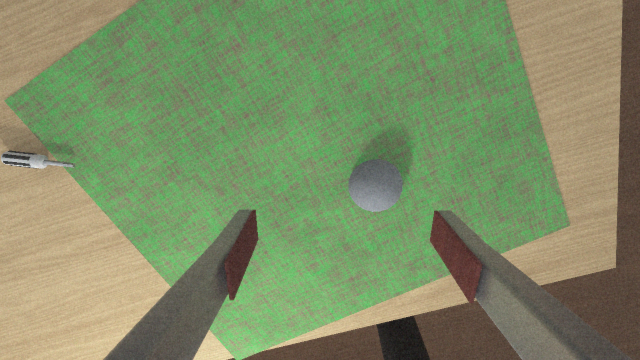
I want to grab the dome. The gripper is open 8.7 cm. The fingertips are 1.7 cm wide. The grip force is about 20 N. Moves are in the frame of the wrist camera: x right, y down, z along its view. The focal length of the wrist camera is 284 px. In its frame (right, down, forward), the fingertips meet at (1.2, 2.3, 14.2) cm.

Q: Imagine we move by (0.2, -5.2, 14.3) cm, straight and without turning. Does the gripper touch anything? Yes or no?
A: No
